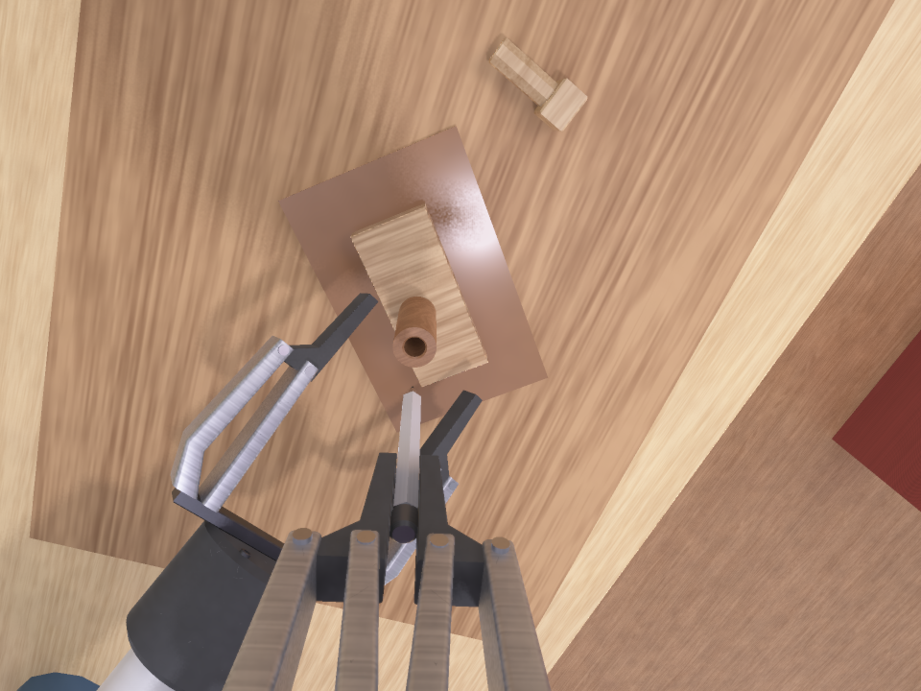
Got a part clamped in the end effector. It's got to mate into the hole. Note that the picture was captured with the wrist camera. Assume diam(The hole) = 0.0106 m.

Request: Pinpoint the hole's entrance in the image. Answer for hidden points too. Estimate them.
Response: [414, 347]

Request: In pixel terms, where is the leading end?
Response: [412, 387]

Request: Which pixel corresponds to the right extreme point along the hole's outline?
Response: [425, 348]

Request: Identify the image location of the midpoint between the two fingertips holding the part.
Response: [407, 472]

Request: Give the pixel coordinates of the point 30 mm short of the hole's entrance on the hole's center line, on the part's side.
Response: [412, 374]

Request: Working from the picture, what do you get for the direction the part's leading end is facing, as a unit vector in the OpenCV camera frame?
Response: [-0.05, -0.39, 0.92]

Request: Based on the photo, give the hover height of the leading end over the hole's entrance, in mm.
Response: 42.2 mm

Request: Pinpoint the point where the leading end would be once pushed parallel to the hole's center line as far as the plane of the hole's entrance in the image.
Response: [415, 348]

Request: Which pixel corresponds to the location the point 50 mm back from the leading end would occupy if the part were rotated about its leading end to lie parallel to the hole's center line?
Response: [407, 454]
